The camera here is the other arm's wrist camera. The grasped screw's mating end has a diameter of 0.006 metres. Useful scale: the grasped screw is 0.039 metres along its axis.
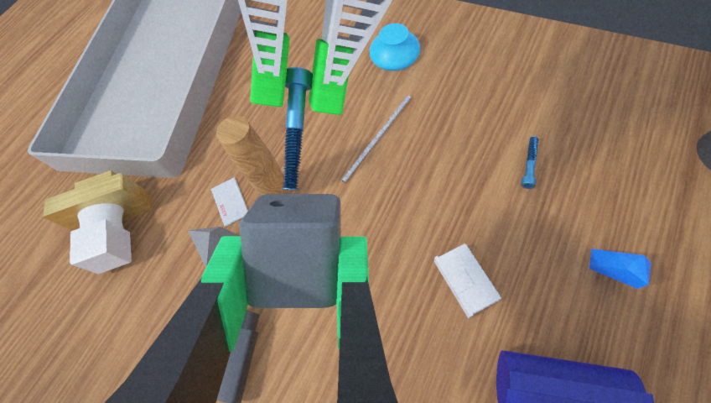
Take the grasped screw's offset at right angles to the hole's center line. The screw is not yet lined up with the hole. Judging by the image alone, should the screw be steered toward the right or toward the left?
Toward the left

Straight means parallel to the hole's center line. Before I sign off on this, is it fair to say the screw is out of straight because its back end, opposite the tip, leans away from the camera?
Yes

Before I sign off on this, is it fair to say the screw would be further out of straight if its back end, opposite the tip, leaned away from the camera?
Yes

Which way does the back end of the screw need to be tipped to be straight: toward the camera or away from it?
The back end needs to be tipped toward the camera.

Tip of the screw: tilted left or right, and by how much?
Left by 8°
